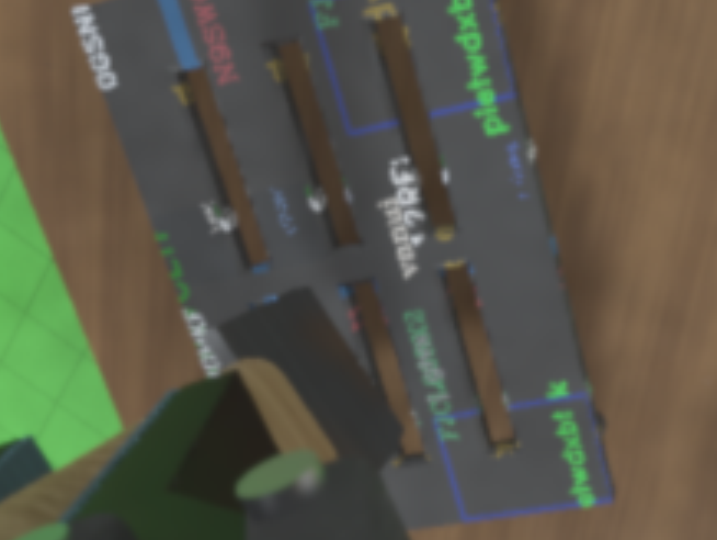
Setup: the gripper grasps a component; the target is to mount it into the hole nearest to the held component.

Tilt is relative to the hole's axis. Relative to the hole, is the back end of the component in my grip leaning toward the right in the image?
Yes
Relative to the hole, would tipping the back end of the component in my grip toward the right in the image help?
No
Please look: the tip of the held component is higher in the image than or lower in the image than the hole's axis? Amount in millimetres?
3.9 mm higher
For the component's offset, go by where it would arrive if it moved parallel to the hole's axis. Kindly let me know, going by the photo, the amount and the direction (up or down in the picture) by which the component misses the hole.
Up, 3.9 mm
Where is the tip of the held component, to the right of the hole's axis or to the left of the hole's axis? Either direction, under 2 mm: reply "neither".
Left
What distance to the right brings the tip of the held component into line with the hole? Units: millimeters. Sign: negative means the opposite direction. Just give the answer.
2.8
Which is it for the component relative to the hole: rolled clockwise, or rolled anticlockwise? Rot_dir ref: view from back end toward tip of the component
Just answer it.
Anticlockwise
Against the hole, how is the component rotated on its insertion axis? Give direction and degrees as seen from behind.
Anticlockwise 19°
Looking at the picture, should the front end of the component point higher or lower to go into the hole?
higher
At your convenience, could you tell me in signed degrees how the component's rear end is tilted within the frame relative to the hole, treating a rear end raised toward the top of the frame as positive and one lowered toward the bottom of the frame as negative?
+6°
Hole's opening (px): [385, 376]
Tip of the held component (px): [355, 360]
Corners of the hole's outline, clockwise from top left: [343, 288], [371, 283], [425, 459], [398, 463]
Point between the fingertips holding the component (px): [162, 518]
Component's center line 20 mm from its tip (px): [315, 394]
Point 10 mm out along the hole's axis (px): [362, 399]
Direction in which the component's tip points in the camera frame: [0.06, -0.28, 0.96]
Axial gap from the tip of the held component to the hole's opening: 4.4 mm
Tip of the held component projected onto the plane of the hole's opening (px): [365, 351]
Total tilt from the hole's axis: 9°
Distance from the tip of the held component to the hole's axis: 4.8 mm
